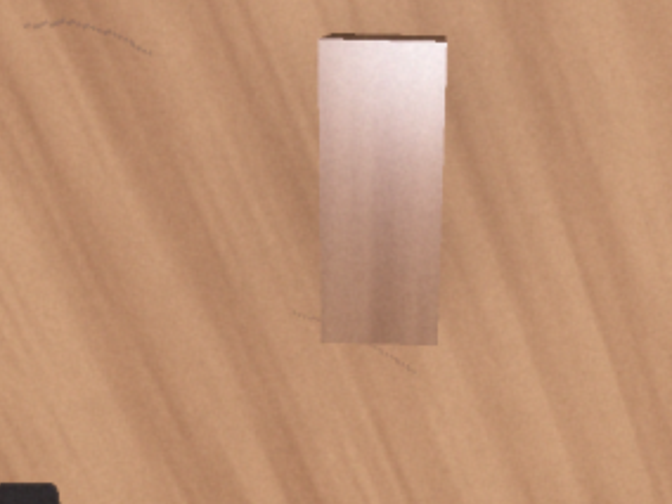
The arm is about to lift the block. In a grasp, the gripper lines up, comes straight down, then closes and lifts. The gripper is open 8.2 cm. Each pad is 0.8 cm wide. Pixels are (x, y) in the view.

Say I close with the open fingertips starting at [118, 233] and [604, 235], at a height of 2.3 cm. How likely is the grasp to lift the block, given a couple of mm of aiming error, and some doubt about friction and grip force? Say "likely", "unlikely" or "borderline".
unlikely
